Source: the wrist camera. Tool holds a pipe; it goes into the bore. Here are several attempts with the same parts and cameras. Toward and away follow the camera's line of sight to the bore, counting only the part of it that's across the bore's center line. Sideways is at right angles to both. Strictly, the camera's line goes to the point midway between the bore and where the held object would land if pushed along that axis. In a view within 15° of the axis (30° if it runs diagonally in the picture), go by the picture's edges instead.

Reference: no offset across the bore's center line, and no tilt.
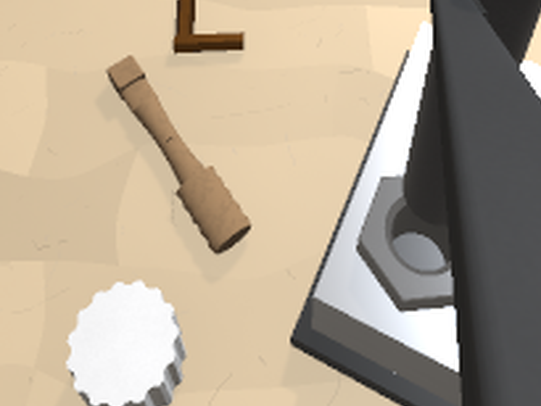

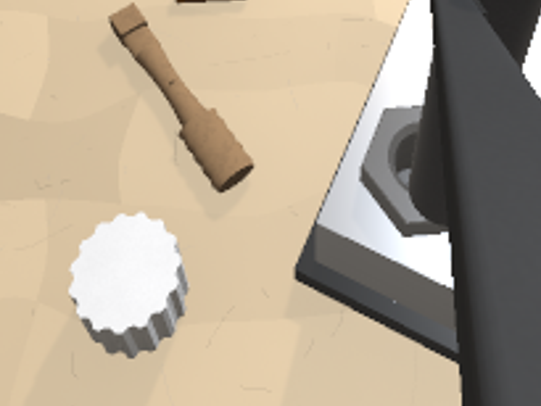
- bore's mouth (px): (428, 159)
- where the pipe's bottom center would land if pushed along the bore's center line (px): (437, 207)

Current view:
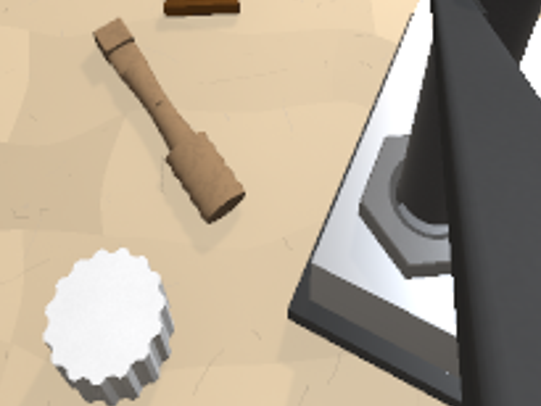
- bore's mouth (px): (432, 193)
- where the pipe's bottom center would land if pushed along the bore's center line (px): (432, 193)

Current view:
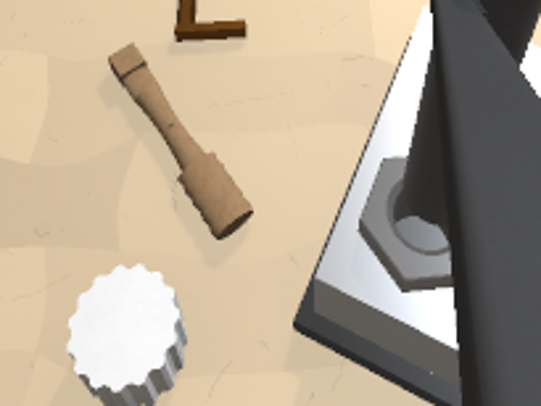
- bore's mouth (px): (426, 212)
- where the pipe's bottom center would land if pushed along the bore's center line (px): (428, 223)
